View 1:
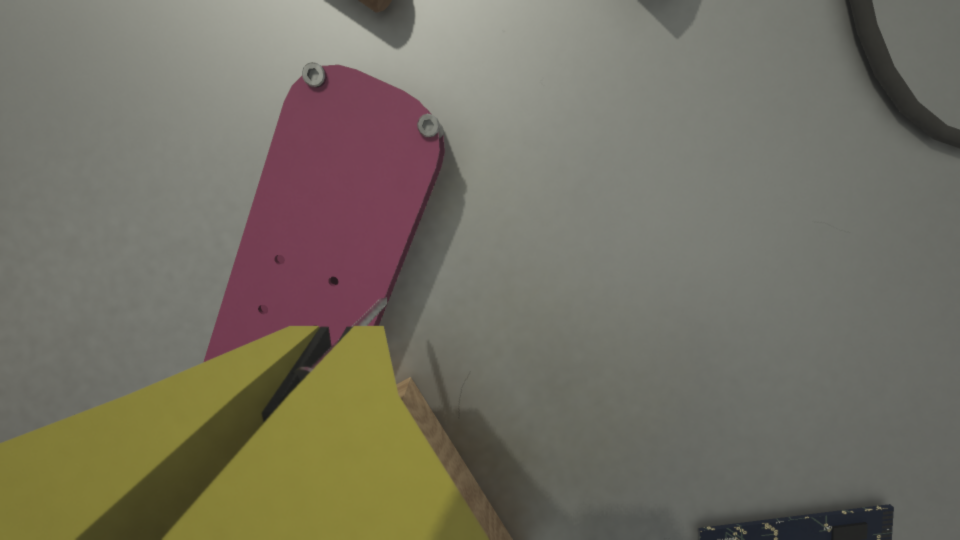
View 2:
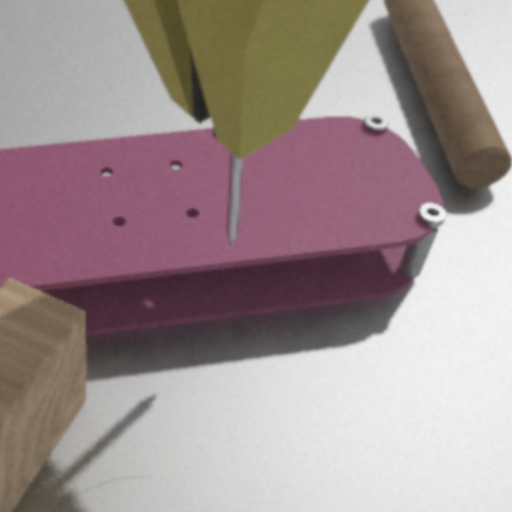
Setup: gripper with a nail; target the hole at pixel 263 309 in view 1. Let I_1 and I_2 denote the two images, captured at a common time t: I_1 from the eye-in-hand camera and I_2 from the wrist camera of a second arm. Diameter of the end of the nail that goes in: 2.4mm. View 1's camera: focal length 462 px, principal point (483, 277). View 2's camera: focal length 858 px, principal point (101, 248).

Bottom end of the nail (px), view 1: (386, 298)
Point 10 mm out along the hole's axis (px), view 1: (245, 321)
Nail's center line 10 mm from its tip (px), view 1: (374, 310)
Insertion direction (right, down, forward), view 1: [0.00, -0.23, 0.97]
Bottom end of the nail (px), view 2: (231, 245)
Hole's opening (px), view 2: (106, 171)
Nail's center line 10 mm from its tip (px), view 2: (233, 206)
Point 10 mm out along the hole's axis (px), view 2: (107, 136)
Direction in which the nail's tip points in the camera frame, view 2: [0.06, 0.73, 0.68]
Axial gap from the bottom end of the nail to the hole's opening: 6.1 mm
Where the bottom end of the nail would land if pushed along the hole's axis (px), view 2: (228, 266)
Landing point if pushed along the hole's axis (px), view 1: (390, 292)
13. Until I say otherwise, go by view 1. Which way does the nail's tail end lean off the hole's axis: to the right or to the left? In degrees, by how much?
Left, 5°
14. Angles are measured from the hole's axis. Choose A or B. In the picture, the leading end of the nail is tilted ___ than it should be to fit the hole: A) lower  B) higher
B
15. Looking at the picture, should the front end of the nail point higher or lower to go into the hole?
lower
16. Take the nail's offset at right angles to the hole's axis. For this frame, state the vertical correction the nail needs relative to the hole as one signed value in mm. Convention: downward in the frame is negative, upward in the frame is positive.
-5.1 mm
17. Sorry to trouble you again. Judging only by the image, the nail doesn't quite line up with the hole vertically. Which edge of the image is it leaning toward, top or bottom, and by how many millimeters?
Top, 5.1 mm
